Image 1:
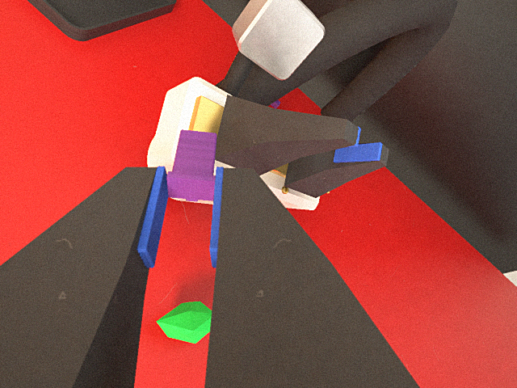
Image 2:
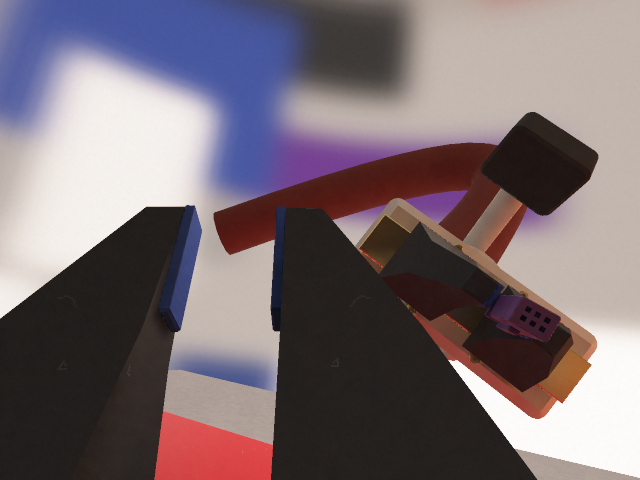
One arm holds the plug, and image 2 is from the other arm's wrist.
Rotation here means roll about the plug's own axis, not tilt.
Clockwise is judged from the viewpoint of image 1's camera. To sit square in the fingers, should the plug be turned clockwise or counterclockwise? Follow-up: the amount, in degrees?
counterclockwise, 7 deg
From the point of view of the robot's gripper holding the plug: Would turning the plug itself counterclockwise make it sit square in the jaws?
yes
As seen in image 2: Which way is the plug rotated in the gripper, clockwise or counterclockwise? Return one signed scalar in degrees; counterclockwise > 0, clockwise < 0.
7
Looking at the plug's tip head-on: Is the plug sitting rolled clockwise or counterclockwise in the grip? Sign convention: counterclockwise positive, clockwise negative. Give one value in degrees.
7
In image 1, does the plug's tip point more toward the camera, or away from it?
away
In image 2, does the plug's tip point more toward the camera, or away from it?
toward
